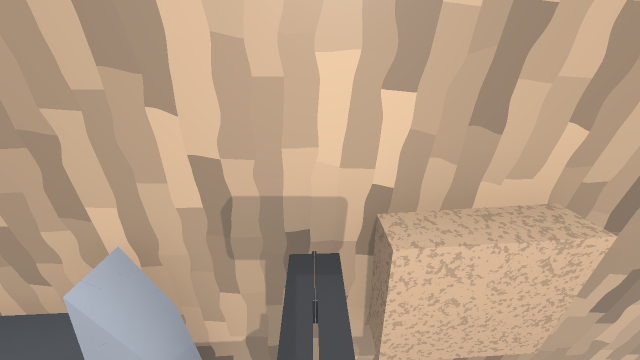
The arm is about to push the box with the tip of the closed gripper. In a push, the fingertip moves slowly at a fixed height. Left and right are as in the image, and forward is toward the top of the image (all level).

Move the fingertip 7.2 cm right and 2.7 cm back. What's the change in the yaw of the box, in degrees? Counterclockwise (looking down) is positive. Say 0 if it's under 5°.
0
